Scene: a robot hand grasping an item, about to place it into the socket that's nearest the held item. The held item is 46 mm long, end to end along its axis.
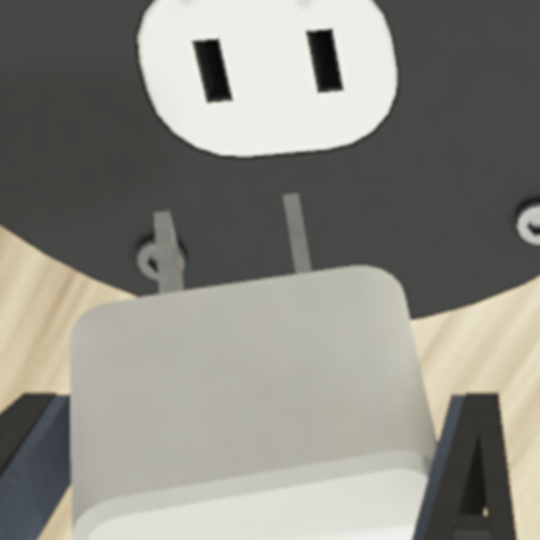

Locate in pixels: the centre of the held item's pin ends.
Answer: [231, 225]
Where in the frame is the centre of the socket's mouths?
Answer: [269, 66]
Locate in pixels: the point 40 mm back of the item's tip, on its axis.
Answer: [265, 501]
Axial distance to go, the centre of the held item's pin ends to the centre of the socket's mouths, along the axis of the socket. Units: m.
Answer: 0.0295 m
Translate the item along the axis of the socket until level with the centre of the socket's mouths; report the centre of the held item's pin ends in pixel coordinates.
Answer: [256, 96]
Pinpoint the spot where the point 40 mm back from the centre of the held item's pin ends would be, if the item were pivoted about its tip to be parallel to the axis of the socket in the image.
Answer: [183, 467]
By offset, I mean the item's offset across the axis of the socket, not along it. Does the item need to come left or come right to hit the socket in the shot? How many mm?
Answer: Right, 0.7 mm
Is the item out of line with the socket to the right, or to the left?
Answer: left
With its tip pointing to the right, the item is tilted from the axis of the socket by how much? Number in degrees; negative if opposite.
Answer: -10
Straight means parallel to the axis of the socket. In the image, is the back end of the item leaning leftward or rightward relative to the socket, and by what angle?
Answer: Rightward, 10°
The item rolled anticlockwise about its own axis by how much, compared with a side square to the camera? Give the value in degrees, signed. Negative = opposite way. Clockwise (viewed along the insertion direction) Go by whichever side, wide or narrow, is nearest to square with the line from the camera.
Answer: 4
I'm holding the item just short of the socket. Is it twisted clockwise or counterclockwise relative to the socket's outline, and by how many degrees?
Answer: Clockwise, 2 degrees.
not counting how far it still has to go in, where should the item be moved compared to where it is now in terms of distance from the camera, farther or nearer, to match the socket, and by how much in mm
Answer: nearer, 4.1 mm
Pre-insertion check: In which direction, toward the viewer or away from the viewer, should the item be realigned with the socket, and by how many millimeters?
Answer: Toward the viewer, 4.1 mm
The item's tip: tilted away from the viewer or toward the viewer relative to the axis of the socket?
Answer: toward
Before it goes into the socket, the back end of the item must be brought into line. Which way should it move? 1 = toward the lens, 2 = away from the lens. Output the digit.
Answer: 1
